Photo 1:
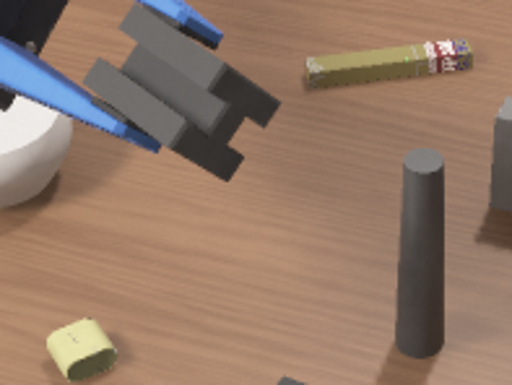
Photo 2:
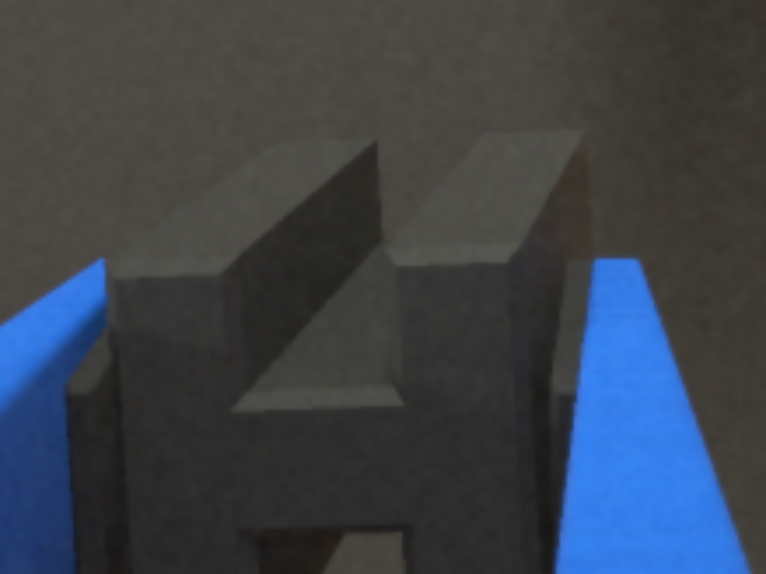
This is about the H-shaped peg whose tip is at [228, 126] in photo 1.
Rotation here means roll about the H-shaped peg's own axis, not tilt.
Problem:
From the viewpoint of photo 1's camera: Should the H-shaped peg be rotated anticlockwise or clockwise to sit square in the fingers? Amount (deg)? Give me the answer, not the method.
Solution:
3° anticlockwise
